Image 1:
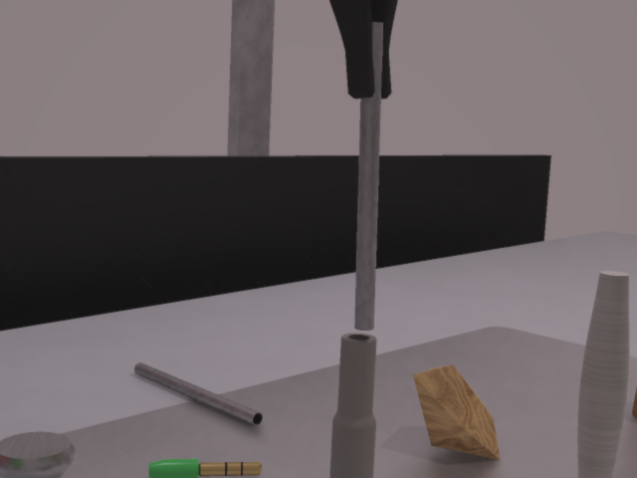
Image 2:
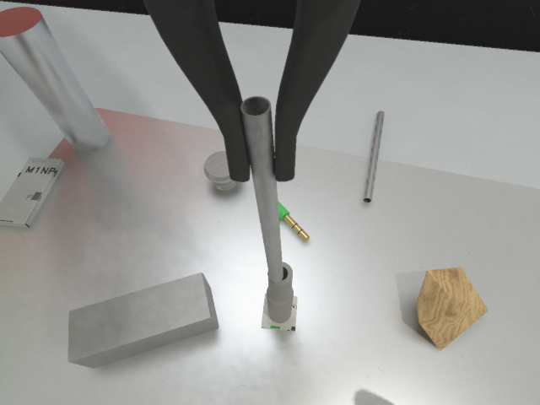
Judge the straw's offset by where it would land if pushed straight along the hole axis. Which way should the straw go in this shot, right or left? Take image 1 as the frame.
It should go left.

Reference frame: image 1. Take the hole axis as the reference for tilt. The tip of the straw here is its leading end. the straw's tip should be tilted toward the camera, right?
yes

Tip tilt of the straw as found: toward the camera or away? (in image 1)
As found, the tip is tilted 1.8° away from the camera.

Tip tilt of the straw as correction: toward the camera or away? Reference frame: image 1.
As correction, the tip should be tilted 1.8° toward the camera.

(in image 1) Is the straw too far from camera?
No
